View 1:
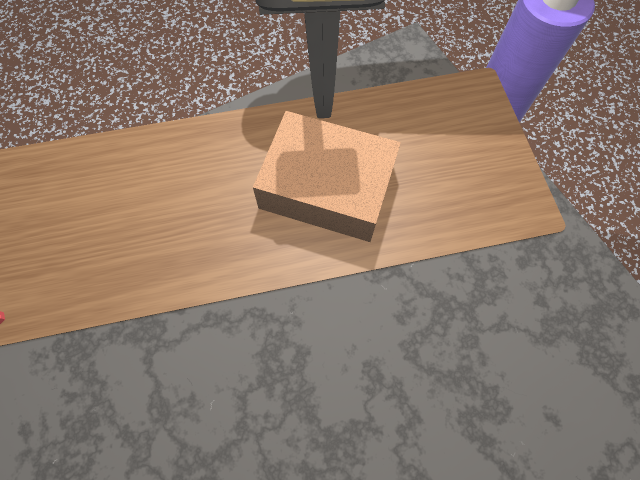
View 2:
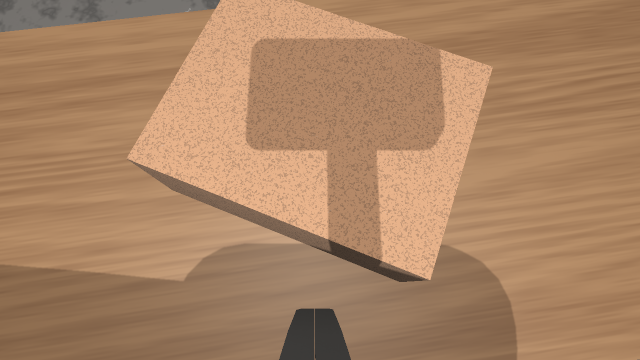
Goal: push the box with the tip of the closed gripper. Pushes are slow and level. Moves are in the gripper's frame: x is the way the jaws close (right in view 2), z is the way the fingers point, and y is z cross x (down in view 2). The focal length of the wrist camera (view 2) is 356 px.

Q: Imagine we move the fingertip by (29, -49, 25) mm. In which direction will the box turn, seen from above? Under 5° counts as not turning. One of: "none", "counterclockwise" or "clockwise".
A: counterclockwise
